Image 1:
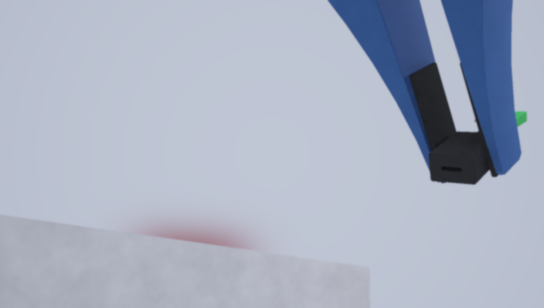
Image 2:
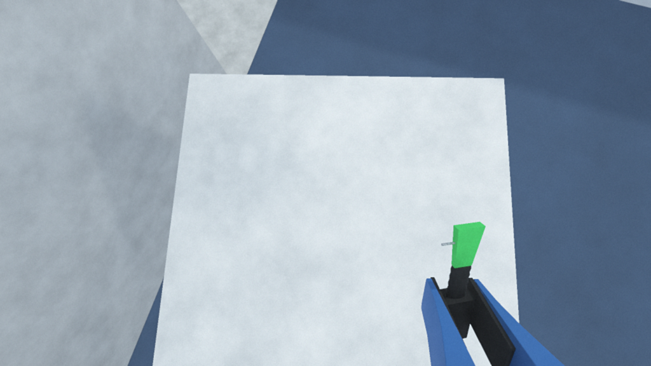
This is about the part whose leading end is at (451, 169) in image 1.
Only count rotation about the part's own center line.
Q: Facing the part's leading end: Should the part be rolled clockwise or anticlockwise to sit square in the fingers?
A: Anticlockwise
